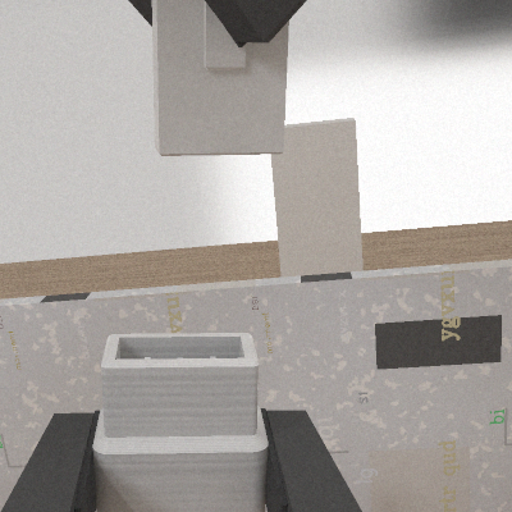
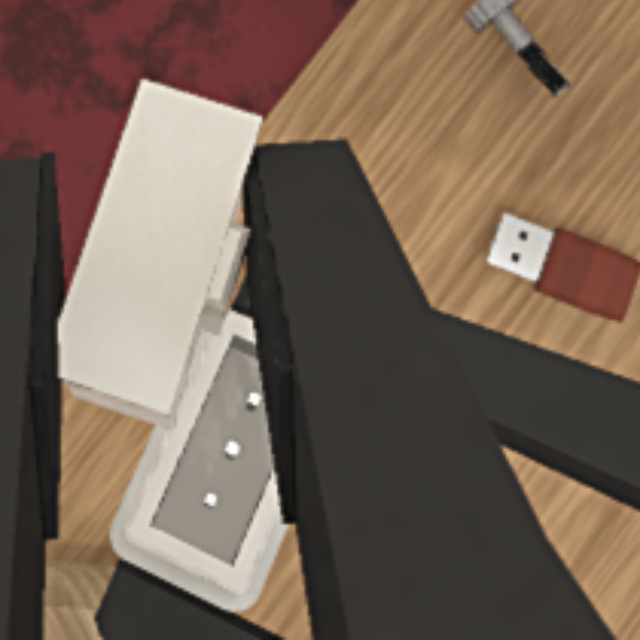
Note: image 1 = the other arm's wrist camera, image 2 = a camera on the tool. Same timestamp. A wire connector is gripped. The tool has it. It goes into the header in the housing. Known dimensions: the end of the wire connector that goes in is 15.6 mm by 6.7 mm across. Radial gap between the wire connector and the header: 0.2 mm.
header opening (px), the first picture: [180, 347]
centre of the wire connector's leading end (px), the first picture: [217, 151]
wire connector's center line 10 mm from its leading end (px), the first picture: [218, 69]
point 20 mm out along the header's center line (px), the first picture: [179, 191]
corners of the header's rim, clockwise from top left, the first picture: [119, 337], [240, 336], [245, 358], [115, 359]
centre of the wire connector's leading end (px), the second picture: [159, 299]
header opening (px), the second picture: [233, 447]
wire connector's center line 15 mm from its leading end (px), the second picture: [156, 262]
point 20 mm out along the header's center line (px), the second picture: [241, 428]
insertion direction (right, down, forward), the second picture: [0.01, 0.35, 0.94]
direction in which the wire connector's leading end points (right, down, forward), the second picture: [0.01, 0.35, 0.94]
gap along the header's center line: 24 mm
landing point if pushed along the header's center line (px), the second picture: [162, 342]
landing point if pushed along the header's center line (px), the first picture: [216, 323]

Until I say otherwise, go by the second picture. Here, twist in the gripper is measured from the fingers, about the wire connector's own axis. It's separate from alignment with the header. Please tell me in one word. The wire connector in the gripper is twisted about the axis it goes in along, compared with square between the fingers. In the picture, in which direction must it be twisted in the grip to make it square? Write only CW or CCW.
CCW

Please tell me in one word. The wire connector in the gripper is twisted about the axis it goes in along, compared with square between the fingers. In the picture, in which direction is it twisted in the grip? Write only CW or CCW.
CW

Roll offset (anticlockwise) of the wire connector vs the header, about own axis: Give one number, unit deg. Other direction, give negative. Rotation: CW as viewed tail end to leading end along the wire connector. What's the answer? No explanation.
7

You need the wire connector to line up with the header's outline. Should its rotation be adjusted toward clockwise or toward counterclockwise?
It should be adjusted toward clockwise.

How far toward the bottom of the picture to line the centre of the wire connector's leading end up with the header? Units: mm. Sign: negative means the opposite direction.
8

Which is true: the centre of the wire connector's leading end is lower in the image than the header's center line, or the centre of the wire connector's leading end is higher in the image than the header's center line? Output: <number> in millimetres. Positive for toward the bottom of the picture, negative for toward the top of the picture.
-8

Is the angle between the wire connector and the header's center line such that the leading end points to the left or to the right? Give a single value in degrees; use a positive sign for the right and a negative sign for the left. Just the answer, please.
0

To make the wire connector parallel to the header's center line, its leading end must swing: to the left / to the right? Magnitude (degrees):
0°

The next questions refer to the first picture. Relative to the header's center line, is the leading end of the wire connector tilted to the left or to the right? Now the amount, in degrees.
0°
